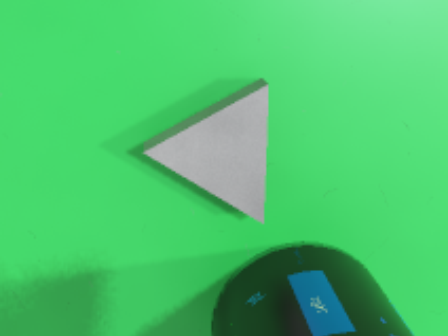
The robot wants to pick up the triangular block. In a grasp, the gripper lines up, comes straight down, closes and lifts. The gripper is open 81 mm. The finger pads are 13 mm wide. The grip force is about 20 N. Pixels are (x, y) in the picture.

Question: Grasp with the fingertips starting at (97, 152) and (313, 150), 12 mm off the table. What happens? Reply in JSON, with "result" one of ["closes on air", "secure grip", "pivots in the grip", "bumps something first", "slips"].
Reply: {"result": "secure grip"}
